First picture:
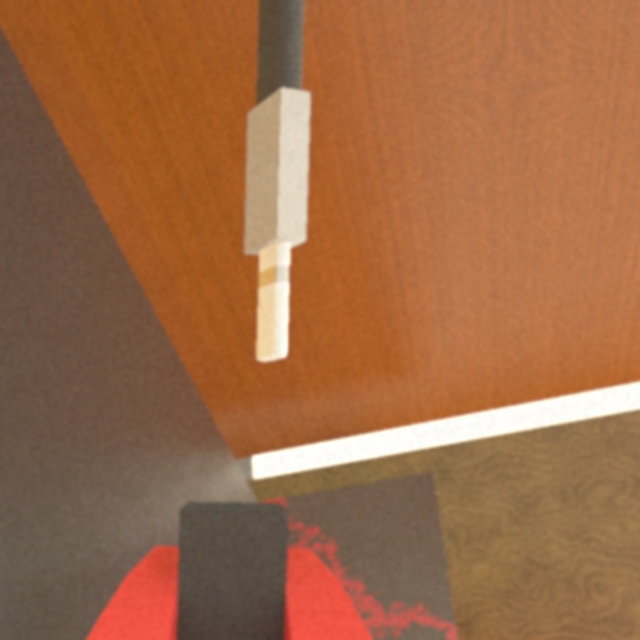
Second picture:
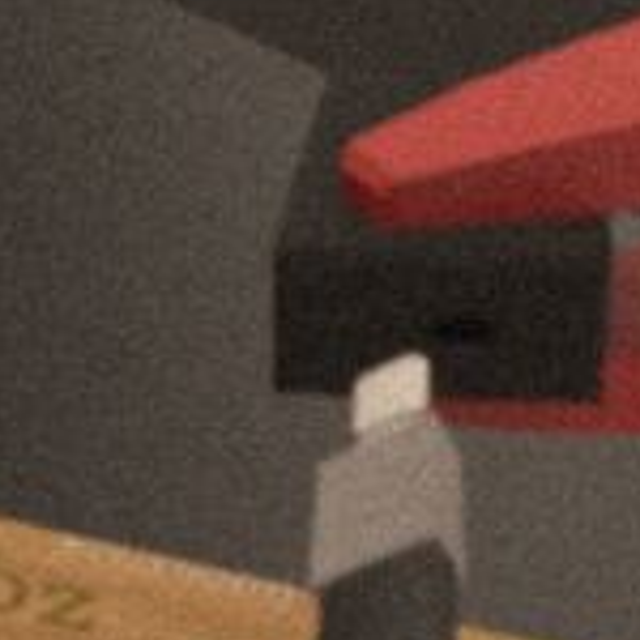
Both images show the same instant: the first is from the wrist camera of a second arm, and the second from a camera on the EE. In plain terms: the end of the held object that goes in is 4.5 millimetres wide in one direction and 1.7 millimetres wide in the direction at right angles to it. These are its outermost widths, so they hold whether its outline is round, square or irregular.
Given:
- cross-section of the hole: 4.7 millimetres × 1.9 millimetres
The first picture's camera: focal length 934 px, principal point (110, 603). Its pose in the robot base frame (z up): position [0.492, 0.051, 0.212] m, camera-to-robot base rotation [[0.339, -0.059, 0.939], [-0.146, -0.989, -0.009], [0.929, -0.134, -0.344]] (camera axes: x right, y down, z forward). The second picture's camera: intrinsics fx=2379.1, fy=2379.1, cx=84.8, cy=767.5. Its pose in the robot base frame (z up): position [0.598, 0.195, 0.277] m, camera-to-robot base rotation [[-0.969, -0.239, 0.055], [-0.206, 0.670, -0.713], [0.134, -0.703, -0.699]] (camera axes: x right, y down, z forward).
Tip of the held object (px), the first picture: (271, 358)
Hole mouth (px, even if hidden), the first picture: (233, 505)
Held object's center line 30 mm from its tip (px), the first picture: (279, 62)
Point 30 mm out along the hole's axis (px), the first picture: (242, 215)
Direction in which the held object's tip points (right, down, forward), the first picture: [-0.01, 0.99, 0.13]
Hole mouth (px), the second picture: (458, 332)
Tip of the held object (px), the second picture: (392, 377)
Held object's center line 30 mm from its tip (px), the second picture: (385, 626)
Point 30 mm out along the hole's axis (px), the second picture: (431, 539)
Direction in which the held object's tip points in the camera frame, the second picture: [0.12, -0.54, 0.83]
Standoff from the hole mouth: 16.0 mm
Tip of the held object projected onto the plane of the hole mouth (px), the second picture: (409, 279)
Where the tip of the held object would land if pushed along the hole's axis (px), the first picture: (265, 507)

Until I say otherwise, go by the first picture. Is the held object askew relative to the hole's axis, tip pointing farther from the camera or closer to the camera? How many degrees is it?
Farther, 3°

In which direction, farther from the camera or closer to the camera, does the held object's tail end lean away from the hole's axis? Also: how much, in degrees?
Closer, 3°

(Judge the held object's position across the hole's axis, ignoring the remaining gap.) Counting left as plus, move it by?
3.5 mm

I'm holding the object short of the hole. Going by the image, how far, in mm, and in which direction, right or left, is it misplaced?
3.5 mm, right

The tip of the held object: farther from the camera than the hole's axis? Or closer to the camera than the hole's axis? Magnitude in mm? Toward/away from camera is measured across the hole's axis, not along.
Farther, 3.3 mm

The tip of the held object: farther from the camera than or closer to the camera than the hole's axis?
Farther

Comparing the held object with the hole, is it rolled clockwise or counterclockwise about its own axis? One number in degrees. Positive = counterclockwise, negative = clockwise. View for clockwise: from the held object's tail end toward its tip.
27

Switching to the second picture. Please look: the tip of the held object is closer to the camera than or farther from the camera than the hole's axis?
Closer
